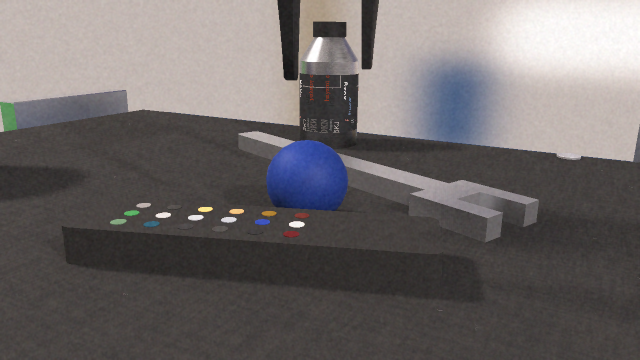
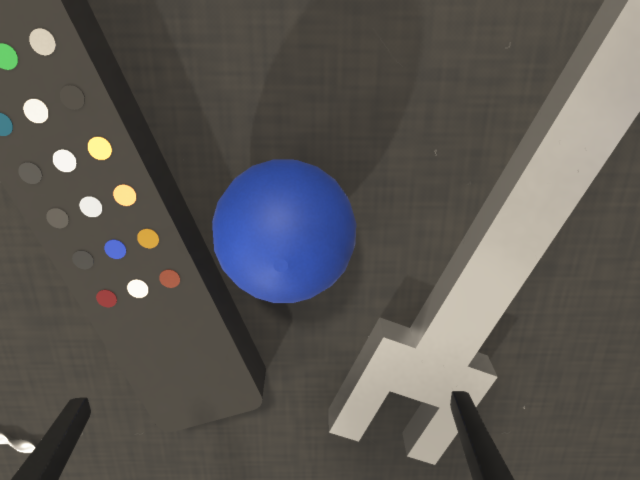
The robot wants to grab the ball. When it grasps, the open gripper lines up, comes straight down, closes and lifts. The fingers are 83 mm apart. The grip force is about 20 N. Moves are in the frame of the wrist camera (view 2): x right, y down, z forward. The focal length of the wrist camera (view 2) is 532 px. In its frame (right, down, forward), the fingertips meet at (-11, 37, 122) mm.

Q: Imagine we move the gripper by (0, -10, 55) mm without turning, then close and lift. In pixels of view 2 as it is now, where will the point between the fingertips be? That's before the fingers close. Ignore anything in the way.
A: (285, 322)

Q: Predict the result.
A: The fingers miss it, and close on air.
